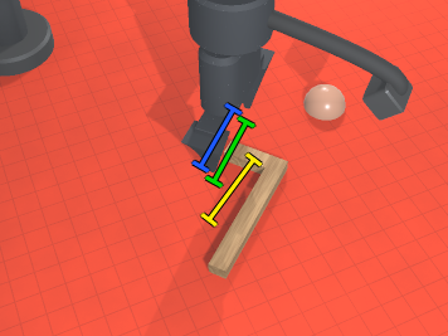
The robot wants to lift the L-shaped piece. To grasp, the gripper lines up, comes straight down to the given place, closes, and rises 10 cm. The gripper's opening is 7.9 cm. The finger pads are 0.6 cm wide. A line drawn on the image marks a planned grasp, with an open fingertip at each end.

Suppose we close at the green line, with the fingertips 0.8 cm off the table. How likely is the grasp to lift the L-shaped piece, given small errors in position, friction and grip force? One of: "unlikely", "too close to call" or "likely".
likely
